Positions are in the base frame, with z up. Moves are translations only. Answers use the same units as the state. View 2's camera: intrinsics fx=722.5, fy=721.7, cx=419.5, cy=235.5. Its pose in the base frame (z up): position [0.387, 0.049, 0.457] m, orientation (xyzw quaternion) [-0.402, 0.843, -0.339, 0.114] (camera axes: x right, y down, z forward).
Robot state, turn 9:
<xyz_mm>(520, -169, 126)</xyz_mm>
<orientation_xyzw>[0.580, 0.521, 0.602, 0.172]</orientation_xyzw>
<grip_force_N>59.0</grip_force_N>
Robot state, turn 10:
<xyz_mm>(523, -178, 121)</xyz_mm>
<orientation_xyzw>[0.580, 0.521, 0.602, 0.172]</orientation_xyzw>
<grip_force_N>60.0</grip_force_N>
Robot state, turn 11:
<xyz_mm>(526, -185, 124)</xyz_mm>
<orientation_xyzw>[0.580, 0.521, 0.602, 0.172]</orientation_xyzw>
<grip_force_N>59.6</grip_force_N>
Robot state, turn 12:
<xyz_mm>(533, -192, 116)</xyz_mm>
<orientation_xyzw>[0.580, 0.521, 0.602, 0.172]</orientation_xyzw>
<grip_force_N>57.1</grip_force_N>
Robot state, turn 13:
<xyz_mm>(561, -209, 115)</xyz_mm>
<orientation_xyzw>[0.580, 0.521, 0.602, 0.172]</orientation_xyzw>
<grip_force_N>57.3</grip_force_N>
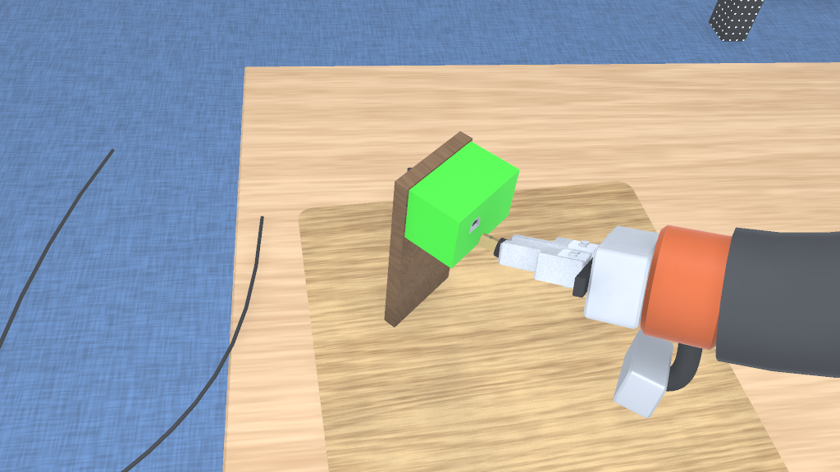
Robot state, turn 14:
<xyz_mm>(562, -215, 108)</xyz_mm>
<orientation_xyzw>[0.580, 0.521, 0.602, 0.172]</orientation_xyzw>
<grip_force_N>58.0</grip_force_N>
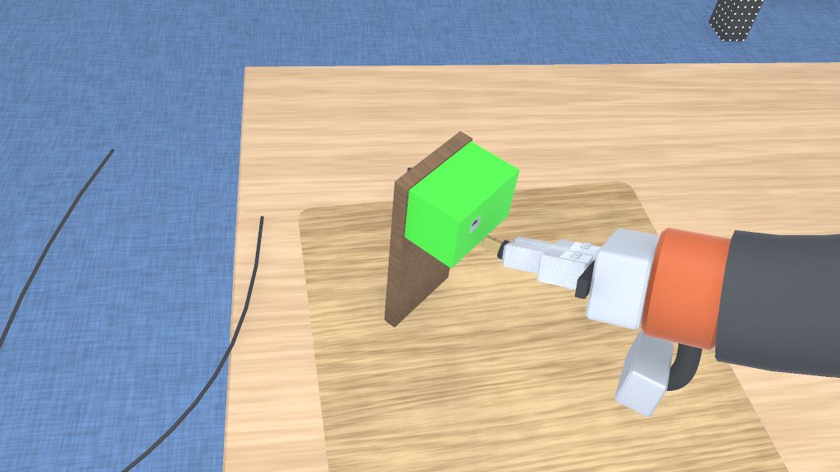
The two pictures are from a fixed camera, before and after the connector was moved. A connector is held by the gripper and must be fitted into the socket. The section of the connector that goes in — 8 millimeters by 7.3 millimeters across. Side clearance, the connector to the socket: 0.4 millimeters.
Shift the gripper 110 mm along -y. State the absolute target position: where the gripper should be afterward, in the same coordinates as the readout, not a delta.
(562, -325, 108)
